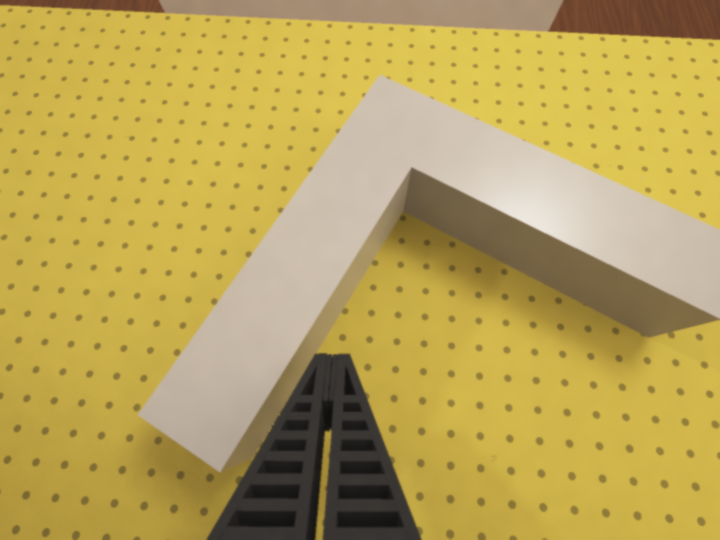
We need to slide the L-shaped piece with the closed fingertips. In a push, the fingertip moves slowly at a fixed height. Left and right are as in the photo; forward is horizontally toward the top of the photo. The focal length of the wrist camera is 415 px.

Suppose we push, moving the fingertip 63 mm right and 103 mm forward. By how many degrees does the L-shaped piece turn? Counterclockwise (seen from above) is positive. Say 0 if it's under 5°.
0

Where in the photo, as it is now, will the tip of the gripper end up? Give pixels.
(500, 100)

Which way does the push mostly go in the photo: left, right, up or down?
up

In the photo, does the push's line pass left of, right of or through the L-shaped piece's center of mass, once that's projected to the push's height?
Through it

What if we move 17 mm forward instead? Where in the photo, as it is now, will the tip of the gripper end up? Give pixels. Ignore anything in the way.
(334, 314)

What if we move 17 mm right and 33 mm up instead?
(393, 356)

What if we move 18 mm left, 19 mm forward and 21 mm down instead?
(291, 322)
